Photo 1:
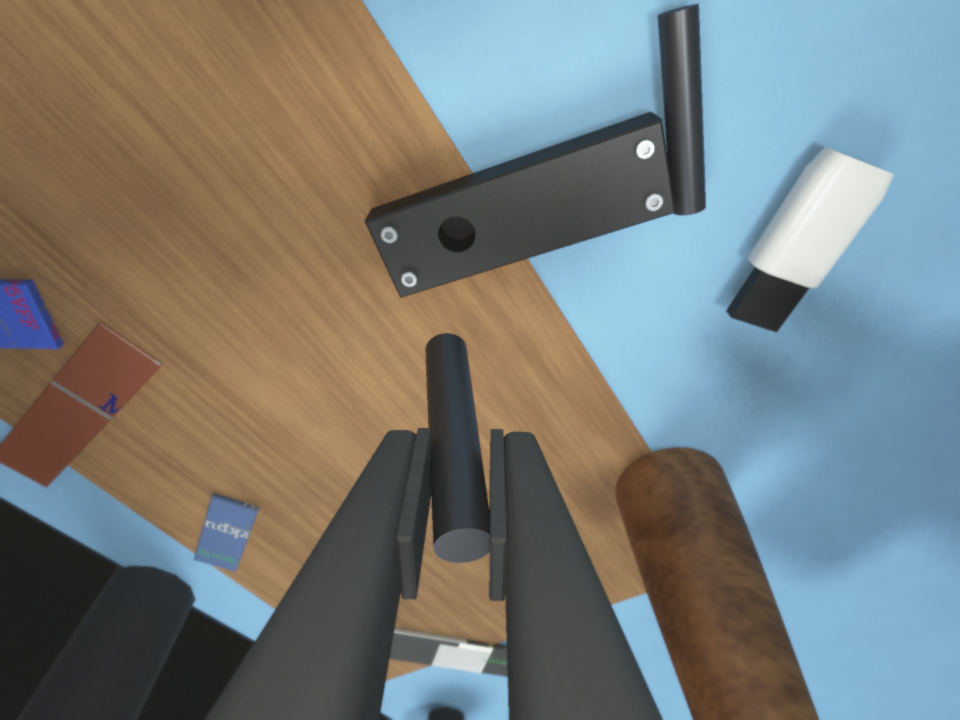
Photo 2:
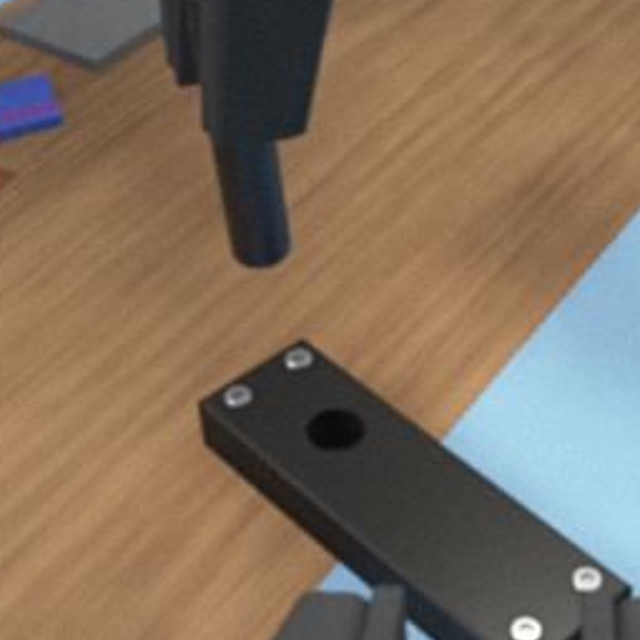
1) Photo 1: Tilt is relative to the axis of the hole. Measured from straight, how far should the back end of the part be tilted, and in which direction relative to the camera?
5°, toward the camera
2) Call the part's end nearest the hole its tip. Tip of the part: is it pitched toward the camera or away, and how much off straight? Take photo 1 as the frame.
Toward, 5°
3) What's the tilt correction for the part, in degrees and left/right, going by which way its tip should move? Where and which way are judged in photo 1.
8° right
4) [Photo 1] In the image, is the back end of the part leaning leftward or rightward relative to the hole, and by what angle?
Rightward, 8°
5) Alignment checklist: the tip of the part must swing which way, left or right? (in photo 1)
right
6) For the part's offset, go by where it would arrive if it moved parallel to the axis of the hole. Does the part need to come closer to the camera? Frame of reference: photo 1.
Yes.
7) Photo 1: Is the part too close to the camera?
No.
